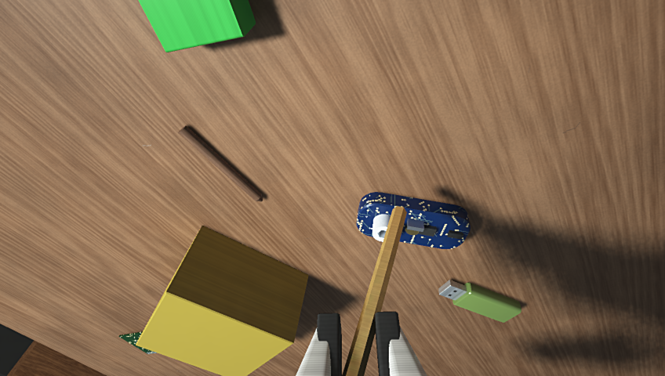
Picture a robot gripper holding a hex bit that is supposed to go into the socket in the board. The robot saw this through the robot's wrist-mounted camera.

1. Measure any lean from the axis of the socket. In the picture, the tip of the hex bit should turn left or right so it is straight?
left
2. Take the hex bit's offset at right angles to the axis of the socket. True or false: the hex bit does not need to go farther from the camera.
False
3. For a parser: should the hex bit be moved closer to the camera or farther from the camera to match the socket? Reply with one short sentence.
It should be moved farther from the camera.
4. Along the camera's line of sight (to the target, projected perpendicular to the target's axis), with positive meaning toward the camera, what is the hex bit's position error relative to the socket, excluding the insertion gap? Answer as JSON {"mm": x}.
{"mm": 25}
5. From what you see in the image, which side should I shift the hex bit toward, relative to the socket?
The left
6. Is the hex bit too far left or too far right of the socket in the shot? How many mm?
Right, 7 mm
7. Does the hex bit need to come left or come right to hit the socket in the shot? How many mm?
Left, 7 mm
